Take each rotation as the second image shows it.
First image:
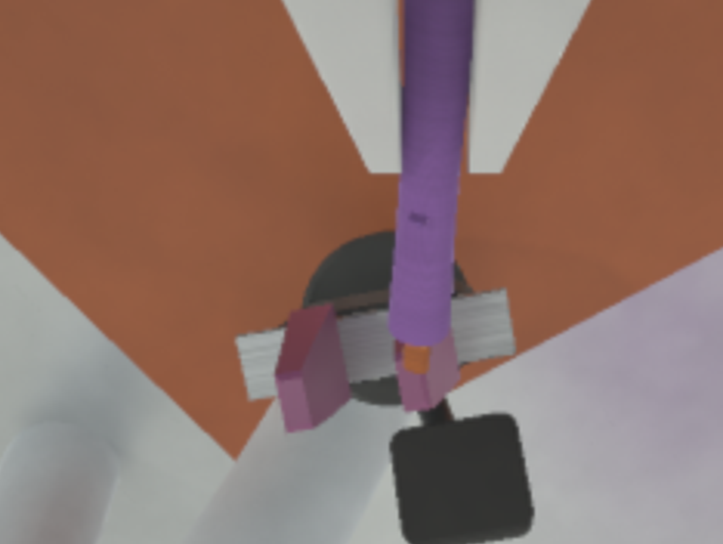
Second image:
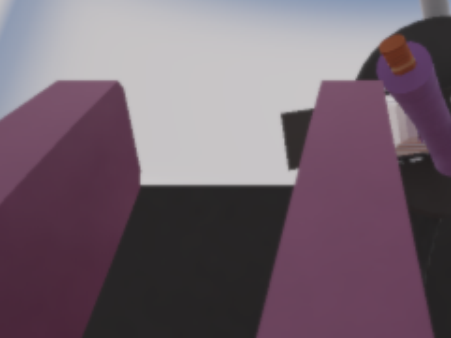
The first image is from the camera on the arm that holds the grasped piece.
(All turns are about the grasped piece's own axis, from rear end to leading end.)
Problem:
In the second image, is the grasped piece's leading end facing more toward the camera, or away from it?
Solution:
toward
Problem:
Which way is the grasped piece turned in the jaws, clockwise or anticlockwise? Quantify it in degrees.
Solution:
anticlockwise, 17°
